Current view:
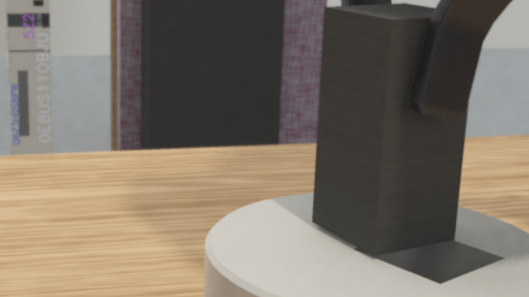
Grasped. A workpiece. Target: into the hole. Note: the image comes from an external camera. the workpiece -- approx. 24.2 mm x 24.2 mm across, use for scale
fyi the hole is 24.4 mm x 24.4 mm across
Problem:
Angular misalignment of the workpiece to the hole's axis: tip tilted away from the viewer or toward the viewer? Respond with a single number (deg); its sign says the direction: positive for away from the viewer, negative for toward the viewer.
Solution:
1

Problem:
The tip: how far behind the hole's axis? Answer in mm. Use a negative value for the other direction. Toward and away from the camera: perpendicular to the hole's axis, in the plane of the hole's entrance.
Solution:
9

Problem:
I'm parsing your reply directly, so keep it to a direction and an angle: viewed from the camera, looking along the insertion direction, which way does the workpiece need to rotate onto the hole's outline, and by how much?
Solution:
counterclockwise 11°

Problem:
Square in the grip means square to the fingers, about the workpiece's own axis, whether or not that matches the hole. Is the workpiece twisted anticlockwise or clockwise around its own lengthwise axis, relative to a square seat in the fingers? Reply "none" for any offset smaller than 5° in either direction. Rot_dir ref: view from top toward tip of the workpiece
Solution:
none

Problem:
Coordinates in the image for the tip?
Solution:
(381, 230)

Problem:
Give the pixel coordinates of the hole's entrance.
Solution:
(428, 253)

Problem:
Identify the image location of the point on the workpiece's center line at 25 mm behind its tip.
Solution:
(389, 131)

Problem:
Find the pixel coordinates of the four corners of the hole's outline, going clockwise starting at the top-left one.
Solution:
(352, 249), (418, 228), (505, 258), (440, 284)

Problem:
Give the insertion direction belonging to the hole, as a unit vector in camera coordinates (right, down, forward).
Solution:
[-0.02, 0.97, 0.25]

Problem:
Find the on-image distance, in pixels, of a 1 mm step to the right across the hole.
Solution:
4.5

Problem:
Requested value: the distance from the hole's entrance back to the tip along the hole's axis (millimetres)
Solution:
1

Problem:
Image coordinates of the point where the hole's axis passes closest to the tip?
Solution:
(428, 249)

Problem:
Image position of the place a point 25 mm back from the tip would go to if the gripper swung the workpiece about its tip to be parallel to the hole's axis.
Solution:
(389, 131)

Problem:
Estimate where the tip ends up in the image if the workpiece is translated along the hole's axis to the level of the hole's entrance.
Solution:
(381, 235)
